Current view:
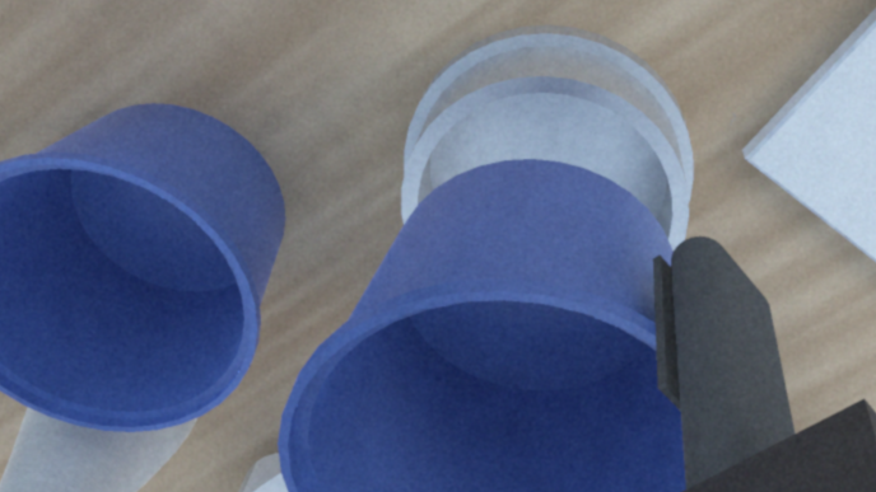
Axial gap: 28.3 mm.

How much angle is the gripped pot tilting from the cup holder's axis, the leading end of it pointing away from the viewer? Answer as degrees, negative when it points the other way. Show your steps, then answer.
If it were straight, the gripped pot would be seen about 31° from end-on
It's seen about 36° from end-on
Its back end leans 36 - 31 = 5° away from the viewer, so its leading end points toward the viewer
Final answer: -5
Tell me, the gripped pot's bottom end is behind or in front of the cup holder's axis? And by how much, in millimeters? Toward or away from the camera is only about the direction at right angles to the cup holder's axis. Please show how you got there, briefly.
Leading end at [535, 284], cup holder at [545, 213]
Gap along the axis ≈ 28.3 mm
Pushed straight in, it lands at [545, 192]
Its miss has a component of 21.3 px toward the viewer
Scale that way ≈ 5.69 px/mm
Offset = 21.3 / 5.69 = 3.7 mm
Final answer: 3.7 mm in front
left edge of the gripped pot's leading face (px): [393, 268]
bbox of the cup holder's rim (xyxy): [418, 92, 672, 320]
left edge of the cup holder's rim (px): [417, 200]
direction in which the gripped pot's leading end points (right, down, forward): [0.00, -0.56, 0.83]
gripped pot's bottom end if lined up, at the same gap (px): [536, 308]
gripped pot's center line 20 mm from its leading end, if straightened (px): [526, 372]
